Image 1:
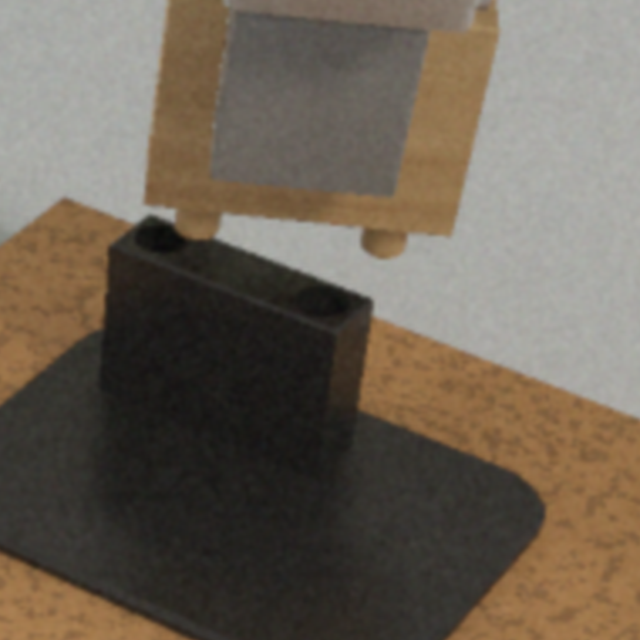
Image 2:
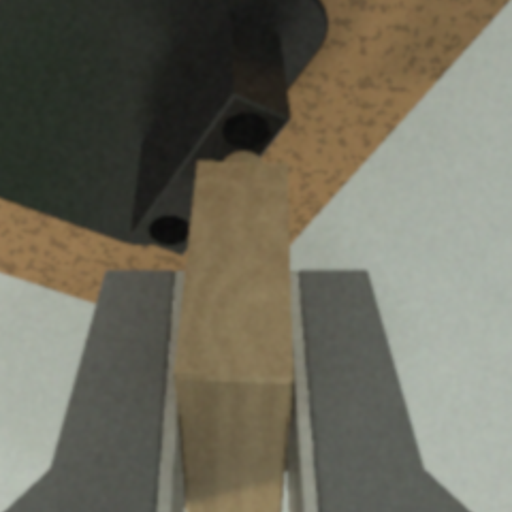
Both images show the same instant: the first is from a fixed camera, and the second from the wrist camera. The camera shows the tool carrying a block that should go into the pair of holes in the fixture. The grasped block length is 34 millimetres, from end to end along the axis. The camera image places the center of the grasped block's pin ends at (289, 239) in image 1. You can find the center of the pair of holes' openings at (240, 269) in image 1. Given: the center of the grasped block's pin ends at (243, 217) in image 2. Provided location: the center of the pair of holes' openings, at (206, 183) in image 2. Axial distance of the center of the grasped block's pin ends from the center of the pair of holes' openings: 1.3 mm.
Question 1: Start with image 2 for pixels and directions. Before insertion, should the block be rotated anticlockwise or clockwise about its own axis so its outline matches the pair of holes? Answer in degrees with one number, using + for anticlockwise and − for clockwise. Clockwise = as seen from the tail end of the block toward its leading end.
-30
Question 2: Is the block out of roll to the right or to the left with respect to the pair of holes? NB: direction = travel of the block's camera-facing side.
Left
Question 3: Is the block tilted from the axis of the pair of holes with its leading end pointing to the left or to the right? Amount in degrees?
Right, 4°
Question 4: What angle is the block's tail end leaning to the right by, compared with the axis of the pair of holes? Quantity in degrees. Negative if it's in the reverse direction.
-4
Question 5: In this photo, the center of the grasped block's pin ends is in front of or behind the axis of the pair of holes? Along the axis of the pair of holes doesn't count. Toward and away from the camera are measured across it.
Behind
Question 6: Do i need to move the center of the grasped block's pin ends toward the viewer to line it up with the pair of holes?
Yes
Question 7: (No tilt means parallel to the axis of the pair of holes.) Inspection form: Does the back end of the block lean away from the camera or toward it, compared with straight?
The back end leans 2° away from the camera.
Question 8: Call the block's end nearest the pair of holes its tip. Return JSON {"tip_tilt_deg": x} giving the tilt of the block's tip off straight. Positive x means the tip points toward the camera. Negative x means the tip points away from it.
{"tip_tilt_deg": 2}
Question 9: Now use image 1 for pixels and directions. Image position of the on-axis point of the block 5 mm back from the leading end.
(295, 204)
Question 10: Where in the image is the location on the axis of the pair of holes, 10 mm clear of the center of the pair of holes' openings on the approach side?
(248, 196)
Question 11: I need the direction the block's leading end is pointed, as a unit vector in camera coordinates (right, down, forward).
[-0.06, 0.69, 0.72]
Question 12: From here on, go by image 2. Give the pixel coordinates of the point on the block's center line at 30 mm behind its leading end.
(235, 430)
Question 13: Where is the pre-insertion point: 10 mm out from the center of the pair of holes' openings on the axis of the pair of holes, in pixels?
(205, 238)
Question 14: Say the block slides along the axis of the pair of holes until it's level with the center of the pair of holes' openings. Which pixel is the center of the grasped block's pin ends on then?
(242, 210)
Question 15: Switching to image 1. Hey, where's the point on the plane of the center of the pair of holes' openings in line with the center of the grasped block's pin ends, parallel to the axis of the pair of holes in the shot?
(288, 248)
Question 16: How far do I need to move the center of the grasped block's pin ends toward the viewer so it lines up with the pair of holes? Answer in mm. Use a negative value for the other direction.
+5.6
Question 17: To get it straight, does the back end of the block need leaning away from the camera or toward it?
Away from the camera
